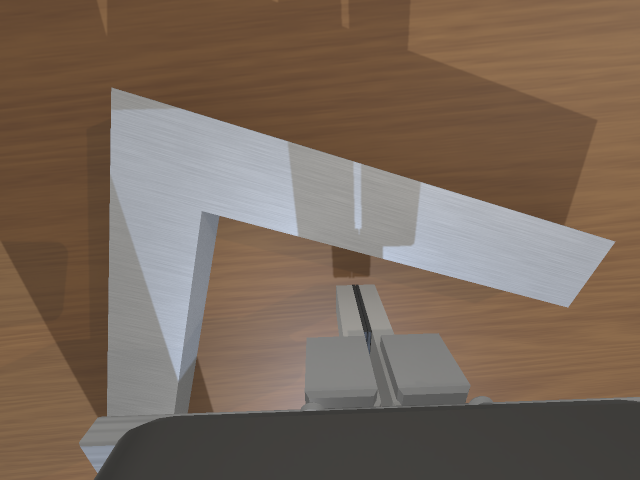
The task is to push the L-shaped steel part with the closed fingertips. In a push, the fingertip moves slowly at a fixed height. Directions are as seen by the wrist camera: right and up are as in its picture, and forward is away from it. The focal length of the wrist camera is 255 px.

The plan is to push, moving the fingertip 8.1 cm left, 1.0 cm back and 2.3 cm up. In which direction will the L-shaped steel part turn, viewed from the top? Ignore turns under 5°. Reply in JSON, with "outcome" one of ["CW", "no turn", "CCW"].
{"outcome": "no turn"}

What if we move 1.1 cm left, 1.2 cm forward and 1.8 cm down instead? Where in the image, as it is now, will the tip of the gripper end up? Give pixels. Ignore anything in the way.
[327, 329]

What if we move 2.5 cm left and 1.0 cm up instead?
[293, 273]

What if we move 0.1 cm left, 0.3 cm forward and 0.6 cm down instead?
[352, 309]
